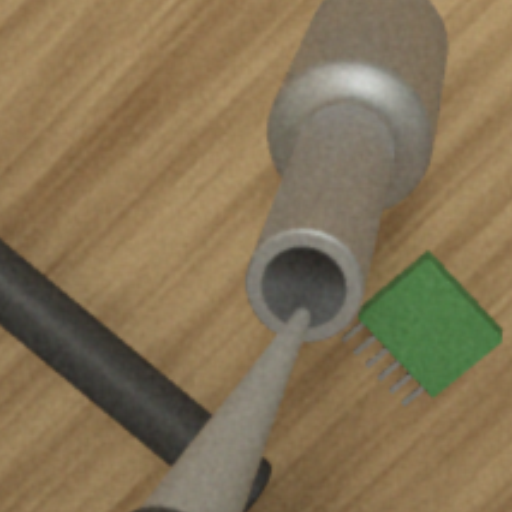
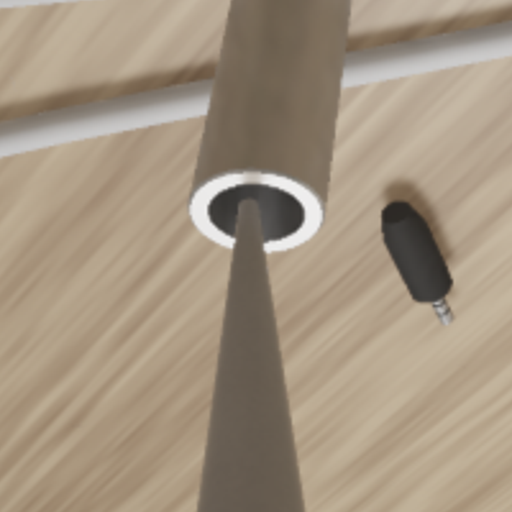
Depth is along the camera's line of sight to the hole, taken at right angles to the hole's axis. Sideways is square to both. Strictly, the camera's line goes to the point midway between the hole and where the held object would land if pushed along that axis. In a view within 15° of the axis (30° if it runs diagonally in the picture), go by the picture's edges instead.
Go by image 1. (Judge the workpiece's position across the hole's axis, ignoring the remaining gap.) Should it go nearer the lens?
Yes
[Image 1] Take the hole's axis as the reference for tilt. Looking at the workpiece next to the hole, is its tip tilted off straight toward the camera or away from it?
Its tip is tilted off toward the camera.
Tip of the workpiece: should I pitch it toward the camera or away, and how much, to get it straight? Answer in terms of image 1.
Away, 5.3°
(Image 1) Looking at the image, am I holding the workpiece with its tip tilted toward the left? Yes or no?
No
